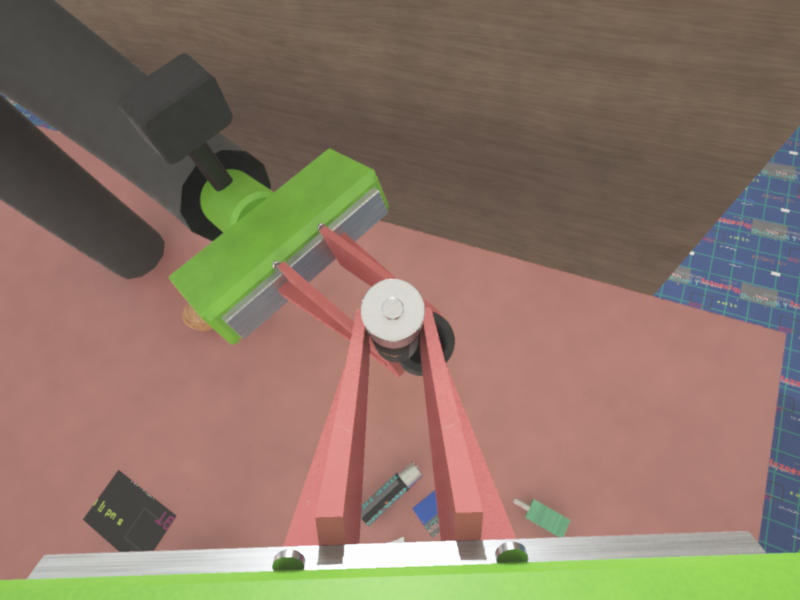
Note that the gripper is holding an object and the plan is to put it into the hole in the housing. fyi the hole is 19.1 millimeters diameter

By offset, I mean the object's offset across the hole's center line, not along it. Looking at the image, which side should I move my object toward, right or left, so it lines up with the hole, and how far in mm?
Right, 11.7 mm
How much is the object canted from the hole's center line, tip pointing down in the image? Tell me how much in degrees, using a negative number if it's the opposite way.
0
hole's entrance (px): (423, 340)
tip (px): (396, 340)
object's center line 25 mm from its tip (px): (395, 331)
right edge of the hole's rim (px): (446, 340)
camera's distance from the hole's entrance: 19.5 cm
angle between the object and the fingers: 38 degrees
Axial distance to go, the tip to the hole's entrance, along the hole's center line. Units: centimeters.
Can't tell exactly from nearly end-on: about 0.00 to 1.70 cm. A look from the side would help.
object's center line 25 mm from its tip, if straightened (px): (394, 330)
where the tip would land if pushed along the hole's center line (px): (396, 340)
